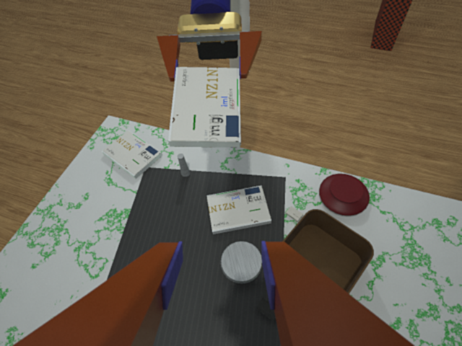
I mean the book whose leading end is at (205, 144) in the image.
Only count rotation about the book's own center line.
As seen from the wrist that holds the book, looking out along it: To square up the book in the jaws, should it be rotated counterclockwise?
No
